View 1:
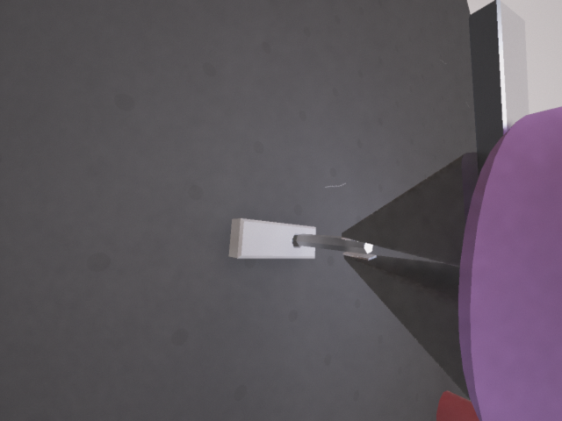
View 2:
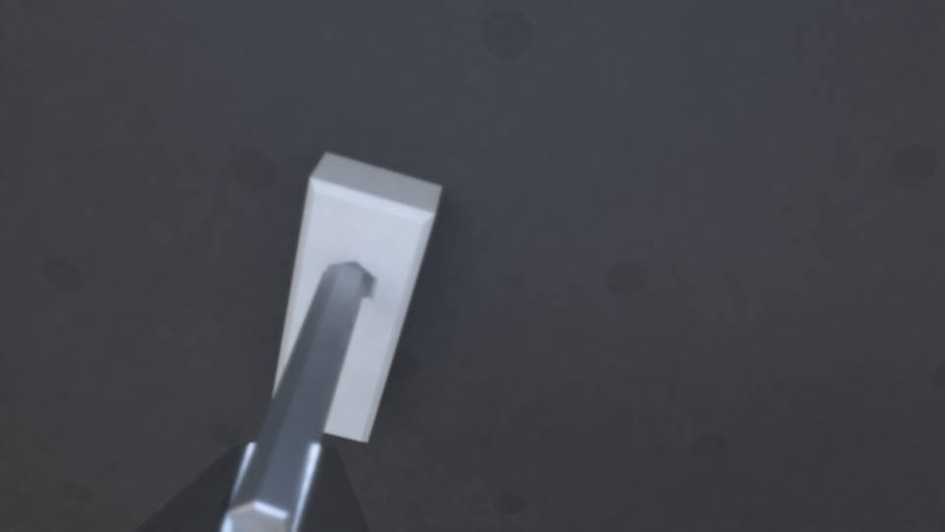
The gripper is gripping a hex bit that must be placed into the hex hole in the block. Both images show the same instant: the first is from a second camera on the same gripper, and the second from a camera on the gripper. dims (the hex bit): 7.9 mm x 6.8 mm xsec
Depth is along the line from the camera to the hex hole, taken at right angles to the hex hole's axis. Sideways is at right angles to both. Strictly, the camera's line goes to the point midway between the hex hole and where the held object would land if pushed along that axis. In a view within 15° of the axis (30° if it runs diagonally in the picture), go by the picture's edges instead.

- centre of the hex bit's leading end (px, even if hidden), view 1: [300, 239]
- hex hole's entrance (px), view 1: [297, 241]
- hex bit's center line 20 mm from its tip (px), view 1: [323, 241]
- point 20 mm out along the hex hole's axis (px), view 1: [320, 242]
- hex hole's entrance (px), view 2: [350, 284]
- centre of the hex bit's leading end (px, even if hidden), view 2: [344, 280]
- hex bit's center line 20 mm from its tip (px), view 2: [318, 356]
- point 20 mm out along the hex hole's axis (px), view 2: [320, 358]
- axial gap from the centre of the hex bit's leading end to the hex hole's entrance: 1.1 mm
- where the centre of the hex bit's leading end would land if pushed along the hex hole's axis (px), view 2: [346, 276]
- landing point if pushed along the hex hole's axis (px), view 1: [299, 239]

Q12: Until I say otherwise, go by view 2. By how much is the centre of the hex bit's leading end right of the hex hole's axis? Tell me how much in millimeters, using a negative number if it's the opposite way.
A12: -1.2

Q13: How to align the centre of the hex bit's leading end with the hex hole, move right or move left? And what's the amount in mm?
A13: 1.2 mm right

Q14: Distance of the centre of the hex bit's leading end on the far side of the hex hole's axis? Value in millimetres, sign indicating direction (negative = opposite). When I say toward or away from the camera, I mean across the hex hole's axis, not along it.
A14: -1.3

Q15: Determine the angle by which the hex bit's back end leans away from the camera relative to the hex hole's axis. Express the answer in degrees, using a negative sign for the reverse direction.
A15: 0

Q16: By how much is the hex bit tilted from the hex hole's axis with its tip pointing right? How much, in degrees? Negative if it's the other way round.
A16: -2

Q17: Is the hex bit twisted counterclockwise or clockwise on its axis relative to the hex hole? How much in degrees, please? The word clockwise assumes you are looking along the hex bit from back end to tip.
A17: 16° counterclockwise

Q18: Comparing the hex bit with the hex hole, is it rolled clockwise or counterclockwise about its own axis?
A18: counterclockwise

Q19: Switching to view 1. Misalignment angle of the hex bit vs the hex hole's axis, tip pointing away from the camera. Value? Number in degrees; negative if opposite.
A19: 1

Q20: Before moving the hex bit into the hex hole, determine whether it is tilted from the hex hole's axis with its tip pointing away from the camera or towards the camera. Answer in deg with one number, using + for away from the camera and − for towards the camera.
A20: 1
